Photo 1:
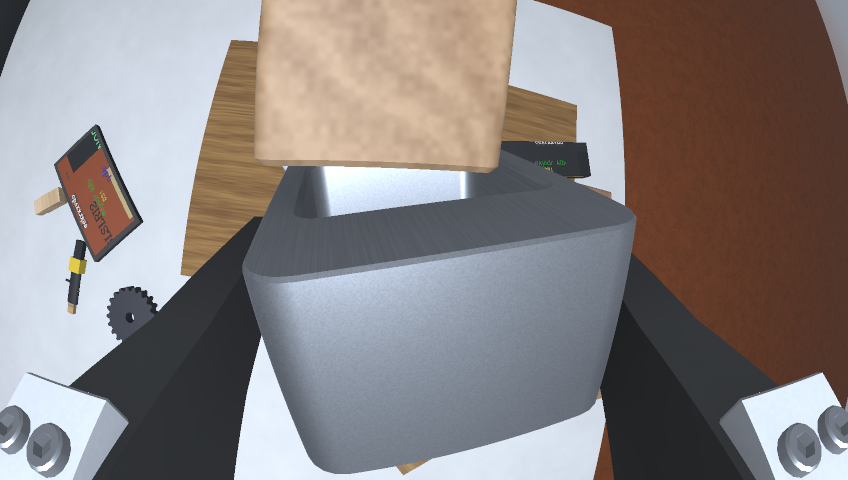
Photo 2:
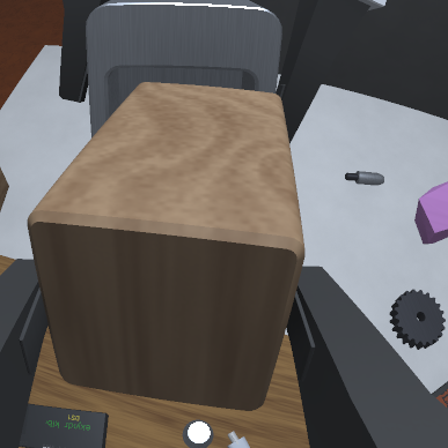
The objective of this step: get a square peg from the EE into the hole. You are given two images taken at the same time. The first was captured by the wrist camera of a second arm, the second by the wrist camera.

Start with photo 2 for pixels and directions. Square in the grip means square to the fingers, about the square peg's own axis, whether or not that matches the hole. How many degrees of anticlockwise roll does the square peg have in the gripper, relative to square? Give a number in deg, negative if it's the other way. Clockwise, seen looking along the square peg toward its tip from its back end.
0
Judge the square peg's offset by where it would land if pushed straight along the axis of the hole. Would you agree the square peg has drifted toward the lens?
No
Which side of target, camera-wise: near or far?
Far.
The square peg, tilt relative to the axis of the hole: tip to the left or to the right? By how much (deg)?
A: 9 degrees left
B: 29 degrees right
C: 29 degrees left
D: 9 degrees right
D
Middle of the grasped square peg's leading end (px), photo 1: (369, 149)
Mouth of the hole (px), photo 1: (409, 170)
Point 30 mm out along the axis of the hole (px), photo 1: (399, 23)
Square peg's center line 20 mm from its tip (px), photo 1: (377, 51)
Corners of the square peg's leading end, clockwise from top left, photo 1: (286, 136), (436, 141), (493, 173), (259, 166)
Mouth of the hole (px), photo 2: (180, 137)
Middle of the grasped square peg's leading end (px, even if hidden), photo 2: (205, 151)
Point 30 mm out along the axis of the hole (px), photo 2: (180, 181)
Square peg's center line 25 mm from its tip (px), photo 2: (194, 190)
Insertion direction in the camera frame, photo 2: [0.01, -0.63, 0.77]
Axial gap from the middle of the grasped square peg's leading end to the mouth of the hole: 5 mm
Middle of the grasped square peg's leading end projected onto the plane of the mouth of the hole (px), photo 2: (204, 144)
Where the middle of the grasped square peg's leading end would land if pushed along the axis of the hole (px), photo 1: (372, 172)
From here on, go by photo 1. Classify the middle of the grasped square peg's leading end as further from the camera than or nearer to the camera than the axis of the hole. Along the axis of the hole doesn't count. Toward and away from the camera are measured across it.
Further
